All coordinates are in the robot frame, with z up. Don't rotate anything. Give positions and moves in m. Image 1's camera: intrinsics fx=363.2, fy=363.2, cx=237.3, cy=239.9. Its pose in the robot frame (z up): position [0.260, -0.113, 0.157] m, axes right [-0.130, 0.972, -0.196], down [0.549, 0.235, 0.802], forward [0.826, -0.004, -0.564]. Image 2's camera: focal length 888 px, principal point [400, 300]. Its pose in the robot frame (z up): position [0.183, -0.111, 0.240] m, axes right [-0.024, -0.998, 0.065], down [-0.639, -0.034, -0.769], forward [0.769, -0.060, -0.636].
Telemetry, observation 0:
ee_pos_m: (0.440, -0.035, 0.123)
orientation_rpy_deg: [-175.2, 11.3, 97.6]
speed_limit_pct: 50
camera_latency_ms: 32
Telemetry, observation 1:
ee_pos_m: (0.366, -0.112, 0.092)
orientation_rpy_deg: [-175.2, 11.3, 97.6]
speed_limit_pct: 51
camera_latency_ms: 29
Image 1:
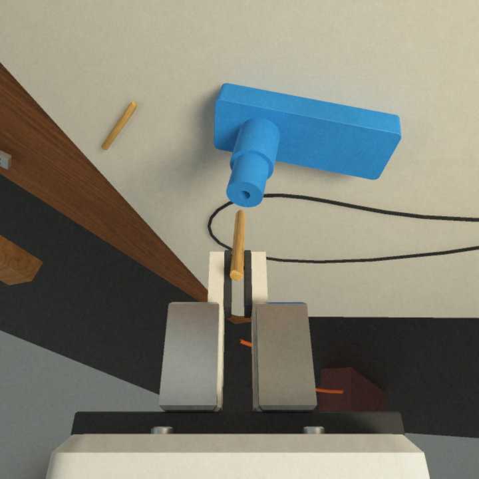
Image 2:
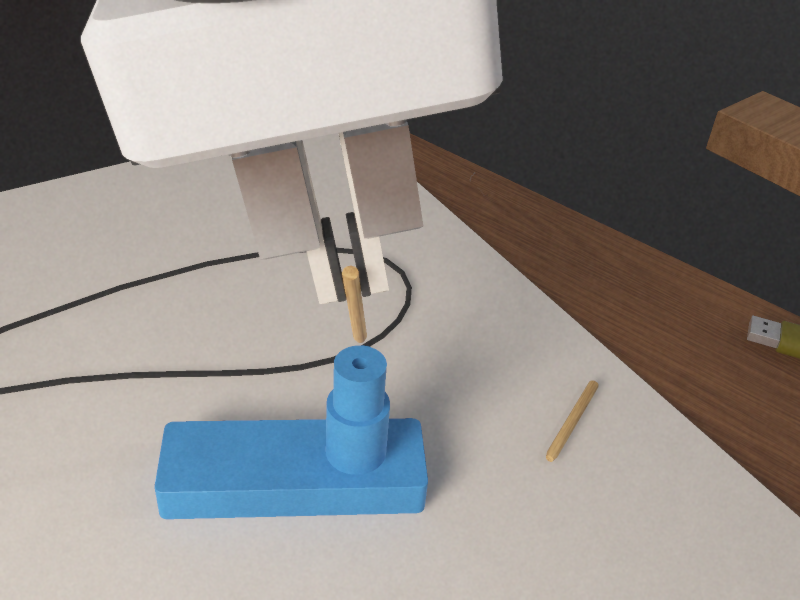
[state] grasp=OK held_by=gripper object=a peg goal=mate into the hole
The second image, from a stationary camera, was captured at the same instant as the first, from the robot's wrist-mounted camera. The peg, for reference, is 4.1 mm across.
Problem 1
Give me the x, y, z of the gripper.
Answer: (0.366, -0.112, 0.092)
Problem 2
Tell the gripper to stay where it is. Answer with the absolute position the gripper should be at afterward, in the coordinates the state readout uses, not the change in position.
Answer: (0.366, -0.112, 0.092)
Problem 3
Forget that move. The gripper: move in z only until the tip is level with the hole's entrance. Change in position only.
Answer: (0.000, 0.000, -0.010)
